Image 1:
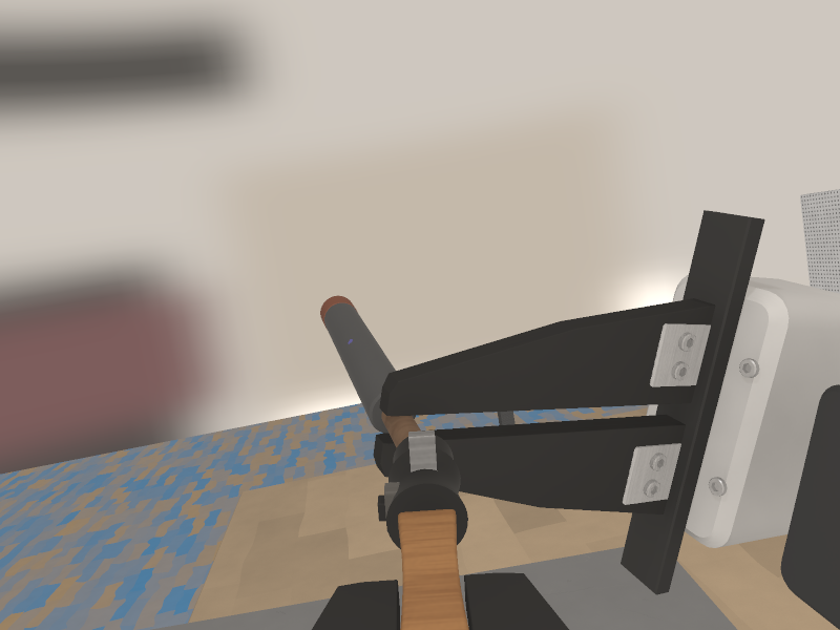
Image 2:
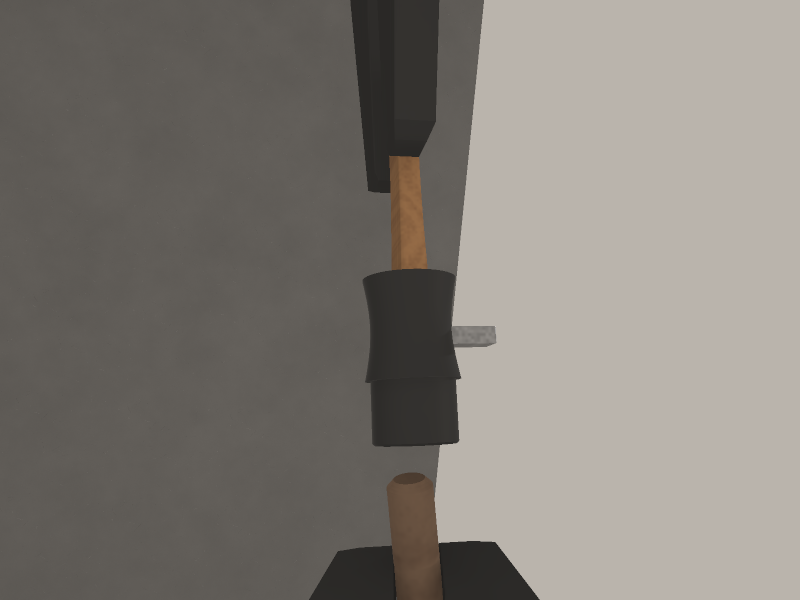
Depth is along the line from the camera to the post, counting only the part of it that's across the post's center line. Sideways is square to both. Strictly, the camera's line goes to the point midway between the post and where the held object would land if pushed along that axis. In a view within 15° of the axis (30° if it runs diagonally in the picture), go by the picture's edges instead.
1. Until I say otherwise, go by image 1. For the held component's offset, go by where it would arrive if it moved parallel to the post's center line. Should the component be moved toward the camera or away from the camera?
away from the camera
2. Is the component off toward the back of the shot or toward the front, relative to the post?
Toward the front
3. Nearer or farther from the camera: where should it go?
farther
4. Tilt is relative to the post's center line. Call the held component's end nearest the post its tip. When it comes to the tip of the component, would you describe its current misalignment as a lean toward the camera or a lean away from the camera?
Away
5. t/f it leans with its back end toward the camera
true
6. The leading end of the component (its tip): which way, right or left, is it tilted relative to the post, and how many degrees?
Right, 10.9°
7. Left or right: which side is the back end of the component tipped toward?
Left
